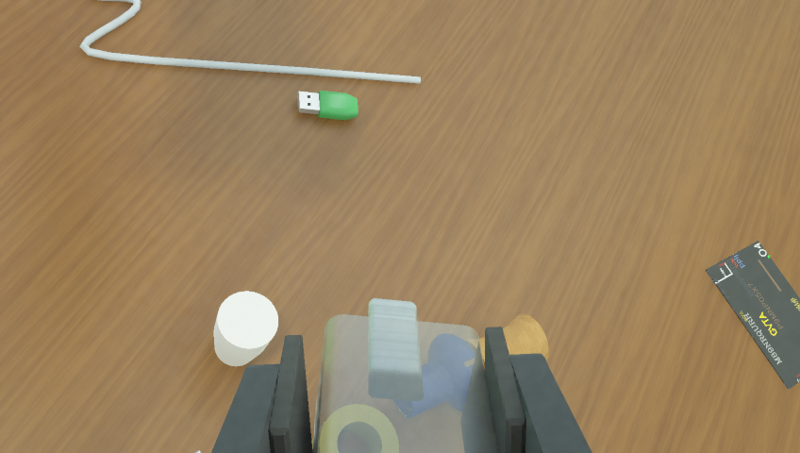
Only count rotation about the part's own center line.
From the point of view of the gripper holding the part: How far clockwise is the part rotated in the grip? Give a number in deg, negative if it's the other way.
9
